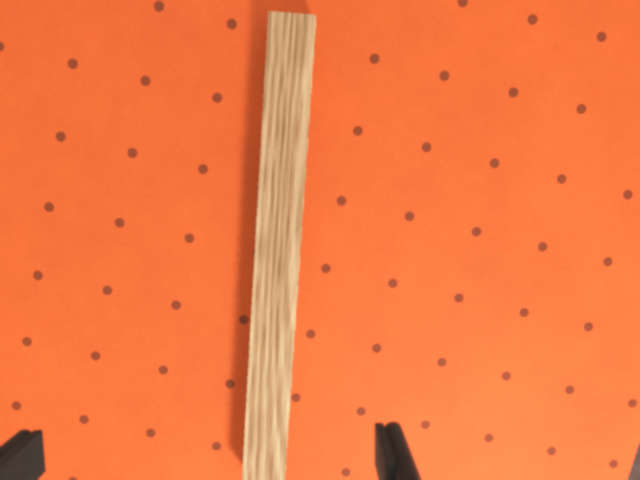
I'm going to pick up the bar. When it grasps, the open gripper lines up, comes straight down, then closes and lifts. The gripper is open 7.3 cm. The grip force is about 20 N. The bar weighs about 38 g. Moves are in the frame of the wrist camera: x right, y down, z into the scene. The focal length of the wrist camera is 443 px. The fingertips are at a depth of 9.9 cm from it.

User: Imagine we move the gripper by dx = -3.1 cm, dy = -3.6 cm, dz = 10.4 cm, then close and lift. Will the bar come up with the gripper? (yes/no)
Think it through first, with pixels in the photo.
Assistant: Open fingertips: [119, 263] and [279, 260]
Their height above the table: 0.9 cm
Way in: a finger hits the bar at [279, 252].
Answer: no
